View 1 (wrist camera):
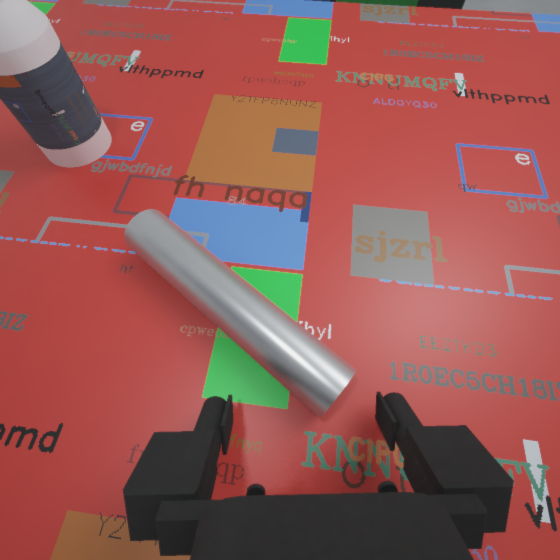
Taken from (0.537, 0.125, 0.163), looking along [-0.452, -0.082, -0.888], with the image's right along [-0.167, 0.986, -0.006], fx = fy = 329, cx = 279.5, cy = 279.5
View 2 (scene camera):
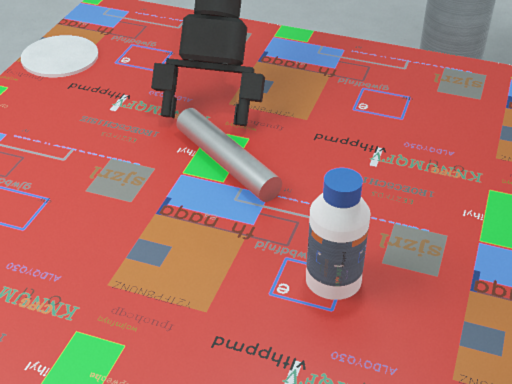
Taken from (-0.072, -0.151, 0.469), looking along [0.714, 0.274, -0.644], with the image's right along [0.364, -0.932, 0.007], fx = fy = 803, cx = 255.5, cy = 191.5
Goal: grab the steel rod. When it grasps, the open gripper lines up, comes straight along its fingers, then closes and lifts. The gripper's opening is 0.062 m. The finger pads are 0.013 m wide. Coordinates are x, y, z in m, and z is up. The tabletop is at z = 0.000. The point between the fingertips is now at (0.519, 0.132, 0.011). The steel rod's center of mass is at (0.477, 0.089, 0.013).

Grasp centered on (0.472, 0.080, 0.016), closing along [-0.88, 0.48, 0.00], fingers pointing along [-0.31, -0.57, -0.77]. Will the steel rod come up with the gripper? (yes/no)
yes
